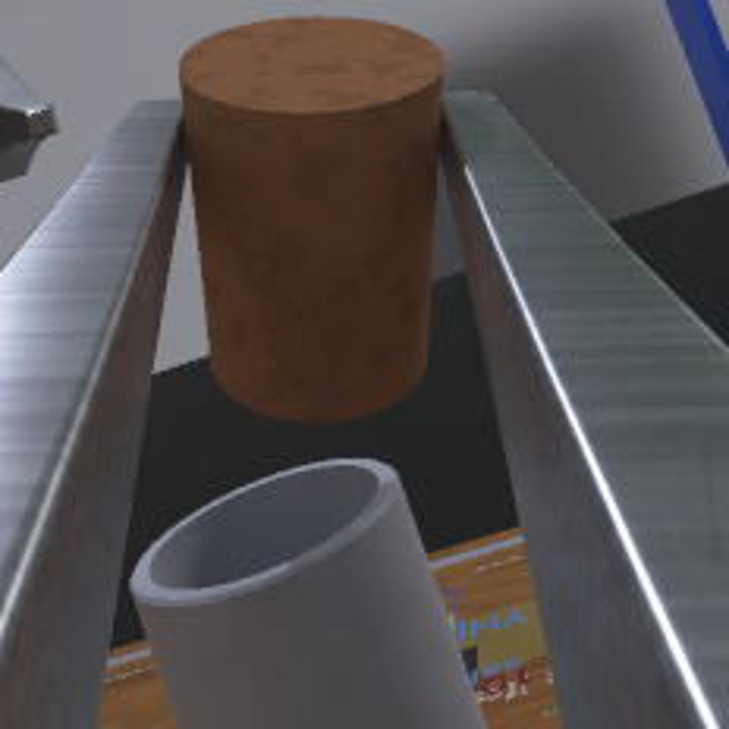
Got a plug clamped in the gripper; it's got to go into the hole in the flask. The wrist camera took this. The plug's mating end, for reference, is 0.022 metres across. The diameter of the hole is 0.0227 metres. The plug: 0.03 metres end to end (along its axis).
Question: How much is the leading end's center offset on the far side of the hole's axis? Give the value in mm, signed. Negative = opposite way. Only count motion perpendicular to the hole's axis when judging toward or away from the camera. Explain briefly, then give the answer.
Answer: Leading end at (318, 351), hole at (264, 522)
Gap along the axis ≈ 12.6 mm
Pushed straight in, it lands at (363, 478)
Its miss has a component of 3.7 px to the far side
Scale that way ≈ 3.55 px/mm
Offset = 3.7 / 3.55 = 1.0 mm
Final answer: 1.0

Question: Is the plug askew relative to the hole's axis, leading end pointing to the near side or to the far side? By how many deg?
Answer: 25° to the far side

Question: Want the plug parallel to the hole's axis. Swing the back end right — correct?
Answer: no
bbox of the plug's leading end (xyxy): [211, 292, 427, 422]
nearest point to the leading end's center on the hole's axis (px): (219, 392)
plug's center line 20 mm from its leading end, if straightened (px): (249, 154)
